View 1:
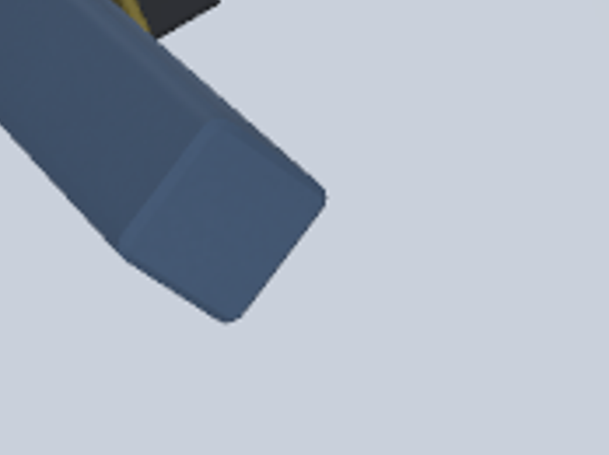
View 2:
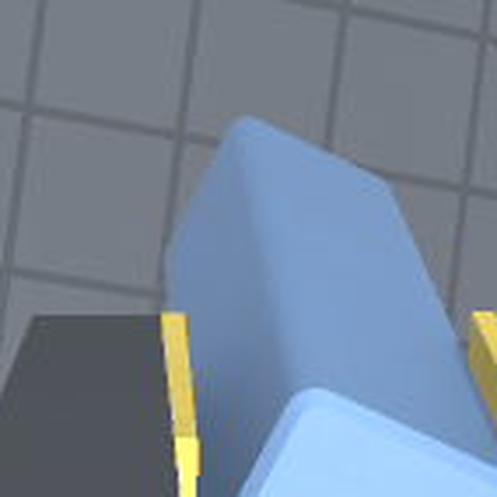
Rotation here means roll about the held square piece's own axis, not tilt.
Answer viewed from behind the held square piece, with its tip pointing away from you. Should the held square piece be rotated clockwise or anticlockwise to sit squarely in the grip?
anticlockwise

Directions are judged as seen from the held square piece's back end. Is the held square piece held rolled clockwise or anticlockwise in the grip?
clockwise
